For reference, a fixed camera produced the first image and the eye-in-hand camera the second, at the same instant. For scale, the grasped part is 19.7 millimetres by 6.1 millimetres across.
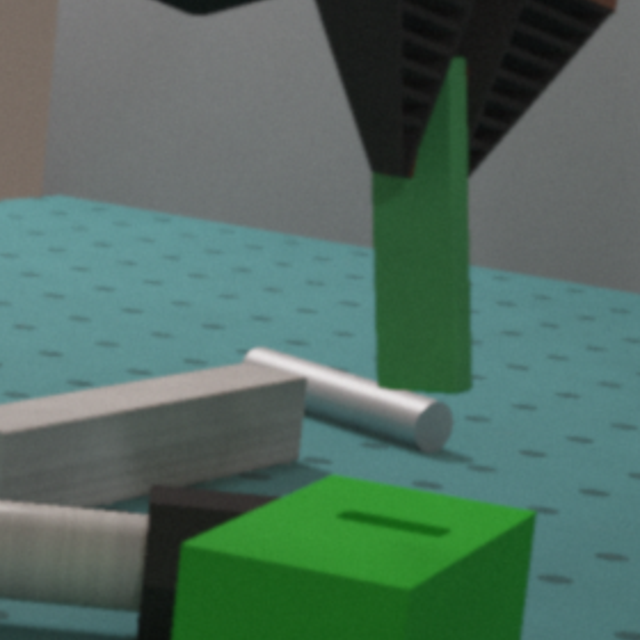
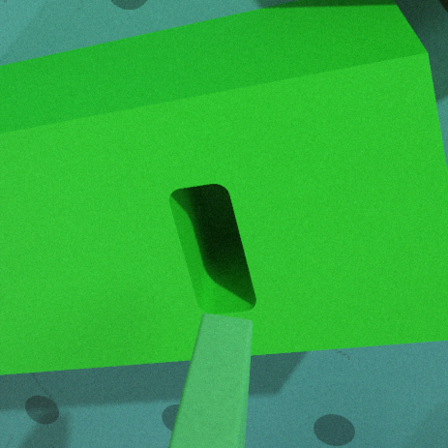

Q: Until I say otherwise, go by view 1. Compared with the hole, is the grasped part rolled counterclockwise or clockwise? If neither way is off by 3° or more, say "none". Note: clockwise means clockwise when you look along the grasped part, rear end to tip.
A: clockwise
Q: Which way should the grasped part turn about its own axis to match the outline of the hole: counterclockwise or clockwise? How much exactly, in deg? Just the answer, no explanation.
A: counterclockwise, 15°
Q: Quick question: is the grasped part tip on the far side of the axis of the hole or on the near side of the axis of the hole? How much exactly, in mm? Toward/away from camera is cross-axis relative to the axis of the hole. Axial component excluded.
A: far side, 2.3 mm
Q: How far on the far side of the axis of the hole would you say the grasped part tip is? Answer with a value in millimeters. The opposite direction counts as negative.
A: +2.3
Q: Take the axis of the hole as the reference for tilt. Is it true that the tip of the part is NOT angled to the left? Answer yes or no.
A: yes
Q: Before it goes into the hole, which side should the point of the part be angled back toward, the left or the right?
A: It should be angled back toward the left.
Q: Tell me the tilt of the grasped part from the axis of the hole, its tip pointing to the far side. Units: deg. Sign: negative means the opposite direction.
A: -3
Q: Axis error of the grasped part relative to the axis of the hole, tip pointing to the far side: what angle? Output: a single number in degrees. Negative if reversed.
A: -3
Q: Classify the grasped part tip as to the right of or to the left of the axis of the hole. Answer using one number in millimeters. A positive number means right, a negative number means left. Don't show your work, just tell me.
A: +3.2
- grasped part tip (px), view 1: (424, 390)
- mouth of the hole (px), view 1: (393, 523)
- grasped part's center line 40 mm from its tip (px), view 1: (419, 194)
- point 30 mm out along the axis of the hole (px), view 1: (409, 380)
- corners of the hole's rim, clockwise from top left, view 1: (331, 517), (347, 509), (454, 529), (440, 538)
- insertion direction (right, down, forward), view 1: [-0.09, 0.98, 0.19]
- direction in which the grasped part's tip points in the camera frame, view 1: [0.04, 0.99, 0.12]
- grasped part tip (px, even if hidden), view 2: (223, 386)
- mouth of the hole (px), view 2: (213, 251)
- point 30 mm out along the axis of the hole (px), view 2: (192, 384)
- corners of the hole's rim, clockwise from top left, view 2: (165, 190), (226, 181), (259, 309), (200, 315)
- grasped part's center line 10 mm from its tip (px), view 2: (214, 438)
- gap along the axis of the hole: 27.8 mm
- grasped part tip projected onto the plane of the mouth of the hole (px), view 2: (235, 261)
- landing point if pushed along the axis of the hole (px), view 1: (409, 523)
